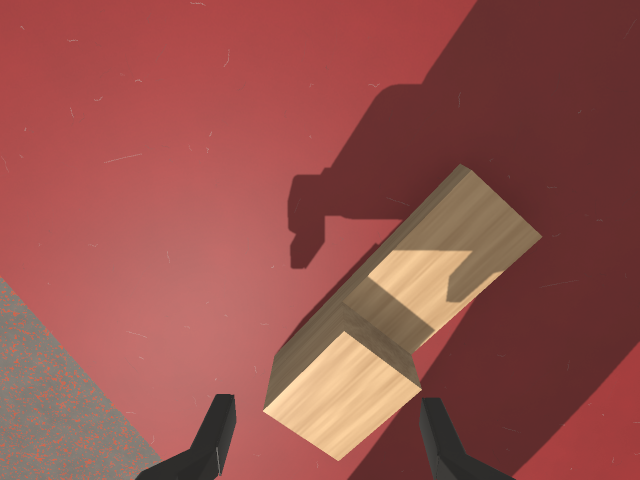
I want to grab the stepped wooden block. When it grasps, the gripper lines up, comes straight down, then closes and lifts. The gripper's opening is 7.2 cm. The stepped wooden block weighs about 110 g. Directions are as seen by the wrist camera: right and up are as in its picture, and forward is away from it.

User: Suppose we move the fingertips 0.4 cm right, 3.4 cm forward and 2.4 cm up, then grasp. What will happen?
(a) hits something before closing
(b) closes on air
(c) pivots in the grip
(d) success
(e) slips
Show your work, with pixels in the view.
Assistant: Open fingertips: (259, 327) and (411, 329)
Their height above the table: 2.4 cm
Way in: clear.
The fingers overlap it by 1.8 cm from their tips.
They meet a corner or a slope.
That's too steep for friction to hold.
Answer: e

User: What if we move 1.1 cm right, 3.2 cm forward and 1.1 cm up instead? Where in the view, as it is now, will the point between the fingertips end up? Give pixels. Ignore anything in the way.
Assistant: (350, 356)

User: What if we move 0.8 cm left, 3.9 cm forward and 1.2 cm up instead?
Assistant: (309, 351)
